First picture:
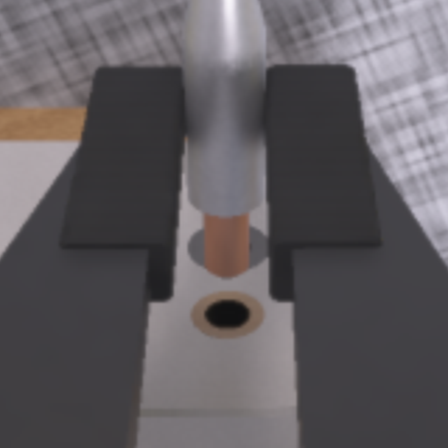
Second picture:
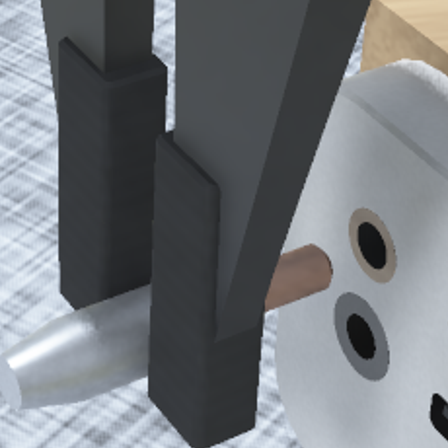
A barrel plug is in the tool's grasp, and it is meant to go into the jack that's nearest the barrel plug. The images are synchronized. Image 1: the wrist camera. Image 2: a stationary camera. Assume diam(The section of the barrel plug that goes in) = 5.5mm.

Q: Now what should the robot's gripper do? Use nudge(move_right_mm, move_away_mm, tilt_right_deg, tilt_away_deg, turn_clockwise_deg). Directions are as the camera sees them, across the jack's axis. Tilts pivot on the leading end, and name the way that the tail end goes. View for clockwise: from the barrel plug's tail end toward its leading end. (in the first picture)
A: nudge(0.0, -0.1, 0, 0, 0)
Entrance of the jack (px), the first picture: (227, 314)
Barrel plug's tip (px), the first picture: (227, 268)
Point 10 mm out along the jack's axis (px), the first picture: (226, 248)
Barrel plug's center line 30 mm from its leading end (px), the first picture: (224, 52)
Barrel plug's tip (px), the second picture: (323, 264)
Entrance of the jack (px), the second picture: (372, 245)
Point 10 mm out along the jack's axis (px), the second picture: (301, 272)
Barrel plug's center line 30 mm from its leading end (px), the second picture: (92, 351)
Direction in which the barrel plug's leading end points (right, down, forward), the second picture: [0.83, -0.26, 0.49]
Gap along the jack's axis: 7 mm
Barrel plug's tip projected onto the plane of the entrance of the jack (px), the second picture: (372, 246)
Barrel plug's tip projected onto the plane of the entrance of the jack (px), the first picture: (227, 314)
